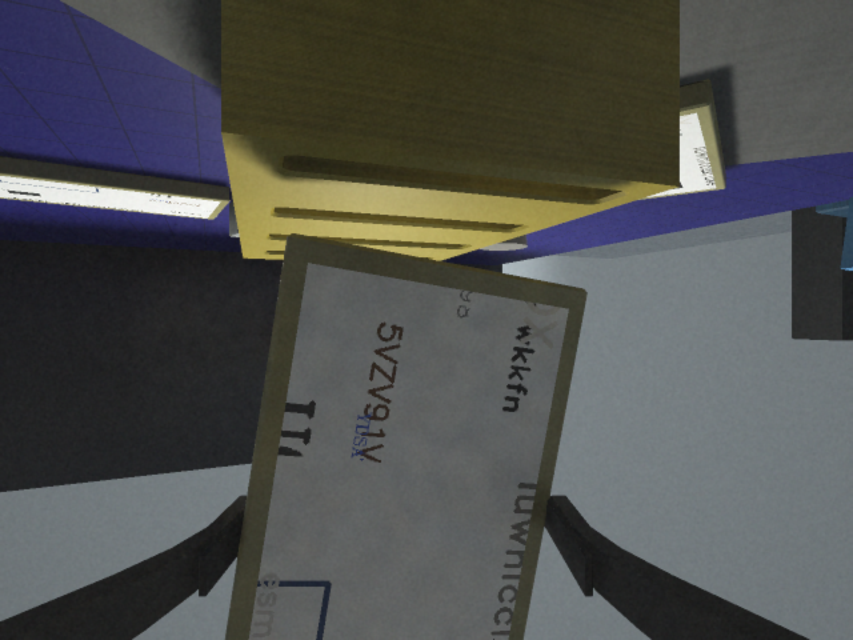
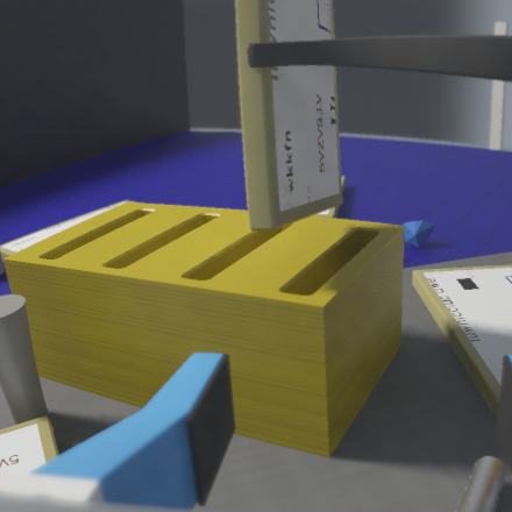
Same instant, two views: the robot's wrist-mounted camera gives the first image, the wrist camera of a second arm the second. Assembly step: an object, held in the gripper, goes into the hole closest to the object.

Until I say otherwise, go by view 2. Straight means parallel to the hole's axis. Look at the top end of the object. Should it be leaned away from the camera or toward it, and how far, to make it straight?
Toward the camera, 10 degrees

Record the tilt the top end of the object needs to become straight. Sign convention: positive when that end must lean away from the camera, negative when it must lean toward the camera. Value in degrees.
-10°

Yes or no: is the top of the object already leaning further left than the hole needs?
yes

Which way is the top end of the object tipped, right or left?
It's tipped left.

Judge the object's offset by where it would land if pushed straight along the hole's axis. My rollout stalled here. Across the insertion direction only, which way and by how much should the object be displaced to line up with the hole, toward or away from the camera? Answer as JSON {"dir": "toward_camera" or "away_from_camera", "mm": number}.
{"dir": "toward_camera", "mm": 4}

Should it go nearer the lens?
Yes

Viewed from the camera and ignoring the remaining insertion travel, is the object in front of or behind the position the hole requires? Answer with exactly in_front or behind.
behind

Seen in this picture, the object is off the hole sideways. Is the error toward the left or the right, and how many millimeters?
Toward the left, 11 mm

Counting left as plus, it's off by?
11 mm

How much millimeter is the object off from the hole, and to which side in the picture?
11 mm to the left
